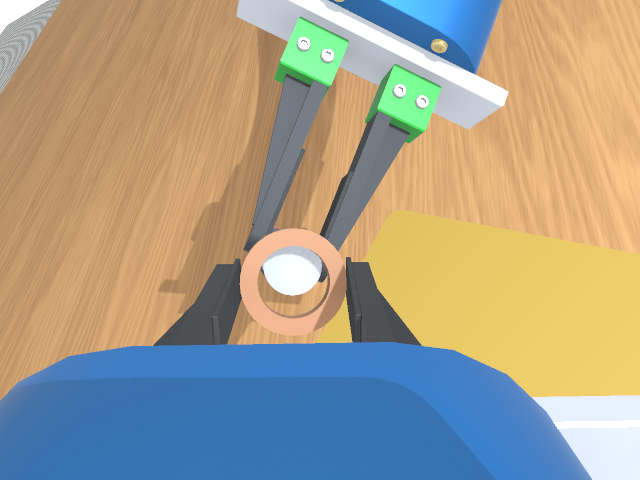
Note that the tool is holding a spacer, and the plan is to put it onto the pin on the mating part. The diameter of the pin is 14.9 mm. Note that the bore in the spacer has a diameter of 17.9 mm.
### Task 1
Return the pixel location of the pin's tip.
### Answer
(292, 266)
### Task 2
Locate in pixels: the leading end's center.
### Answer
(292, 280)
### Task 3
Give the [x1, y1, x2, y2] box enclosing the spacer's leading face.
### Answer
[240, 228, 343, 332]
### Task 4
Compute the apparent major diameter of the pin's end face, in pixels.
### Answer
59
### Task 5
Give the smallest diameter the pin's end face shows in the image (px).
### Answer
58
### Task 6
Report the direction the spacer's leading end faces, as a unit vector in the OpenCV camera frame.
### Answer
[-0.13, -0.04, 0.99]
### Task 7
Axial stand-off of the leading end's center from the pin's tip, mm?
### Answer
Hard to tell when looking along the axis: probably 0 to 13 mm. A side view would settle it.
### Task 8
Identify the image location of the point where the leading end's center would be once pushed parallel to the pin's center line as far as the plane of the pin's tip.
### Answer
(292, 279)
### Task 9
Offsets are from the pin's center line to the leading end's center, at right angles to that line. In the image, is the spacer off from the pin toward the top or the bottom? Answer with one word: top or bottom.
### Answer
bottom
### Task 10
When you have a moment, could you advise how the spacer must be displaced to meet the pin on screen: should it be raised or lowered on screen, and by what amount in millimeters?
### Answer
Raised, 3.5 mm
